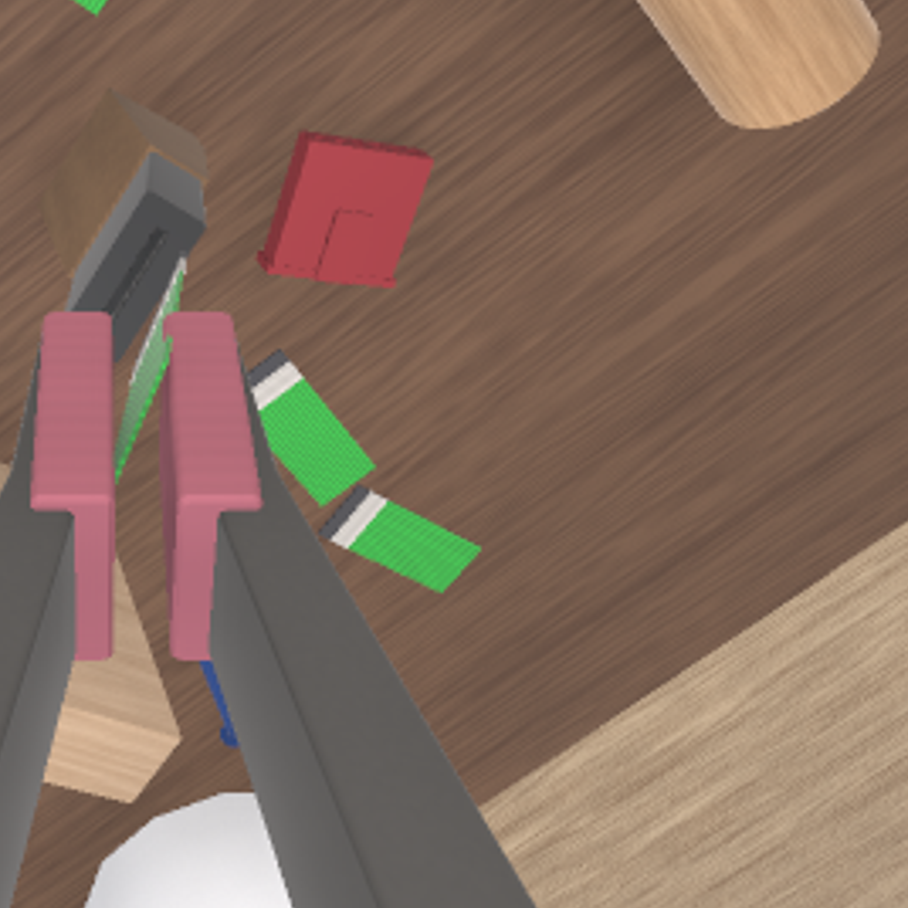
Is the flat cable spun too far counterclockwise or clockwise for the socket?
Counterclockwise

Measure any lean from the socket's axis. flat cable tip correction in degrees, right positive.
-3

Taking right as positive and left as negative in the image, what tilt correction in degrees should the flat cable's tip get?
-3°

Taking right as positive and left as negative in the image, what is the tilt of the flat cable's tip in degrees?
3°

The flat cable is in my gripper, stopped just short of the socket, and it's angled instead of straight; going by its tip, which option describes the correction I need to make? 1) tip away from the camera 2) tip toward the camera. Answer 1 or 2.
2

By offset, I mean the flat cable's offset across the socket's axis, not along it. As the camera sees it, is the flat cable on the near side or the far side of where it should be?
the near side

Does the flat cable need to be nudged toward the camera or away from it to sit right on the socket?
Away from it

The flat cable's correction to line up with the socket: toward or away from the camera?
Away

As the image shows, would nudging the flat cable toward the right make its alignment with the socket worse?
Yes

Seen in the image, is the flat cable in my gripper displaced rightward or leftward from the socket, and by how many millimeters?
Rightward, 4 mm

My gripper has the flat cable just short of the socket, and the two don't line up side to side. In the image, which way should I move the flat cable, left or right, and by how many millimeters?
Left, 4 mm

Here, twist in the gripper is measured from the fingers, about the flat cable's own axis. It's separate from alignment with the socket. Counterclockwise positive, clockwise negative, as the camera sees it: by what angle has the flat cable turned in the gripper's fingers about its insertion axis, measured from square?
-21°
